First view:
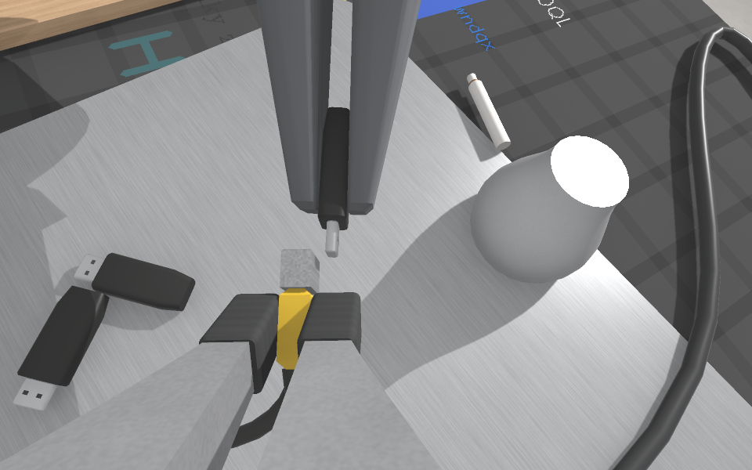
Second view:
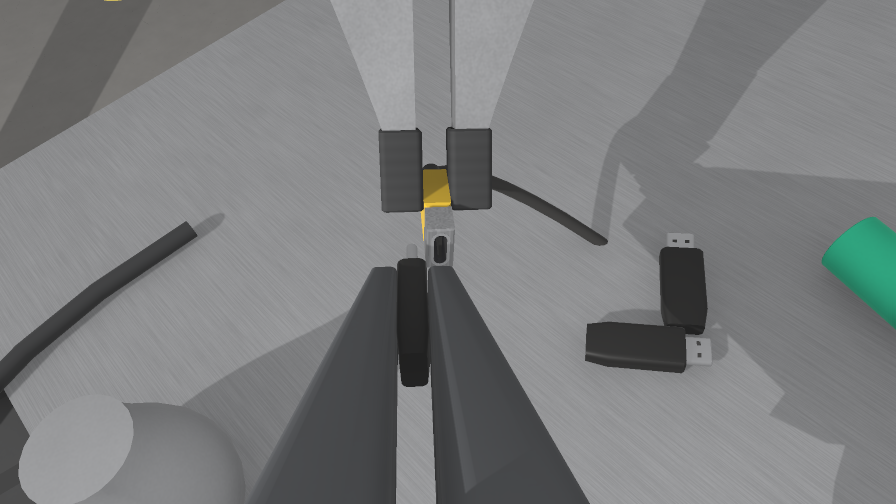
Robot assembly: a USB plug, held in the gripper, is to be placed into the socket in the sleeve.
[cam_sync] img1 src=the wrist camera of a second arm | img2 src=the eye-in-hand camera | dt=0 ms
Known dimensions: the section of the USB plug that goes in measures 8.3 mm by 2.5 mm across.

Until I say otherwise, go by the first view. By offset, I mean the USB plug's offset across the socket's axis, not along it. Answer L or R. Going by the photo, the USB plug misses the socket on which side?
R
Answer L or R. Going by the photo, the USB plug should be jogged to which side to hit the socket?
L
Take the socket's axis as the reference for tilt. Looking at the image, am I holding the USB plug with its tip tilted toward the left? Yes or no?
Yes
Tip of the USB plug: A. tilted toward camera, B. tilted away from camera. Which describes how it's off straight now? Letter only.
B
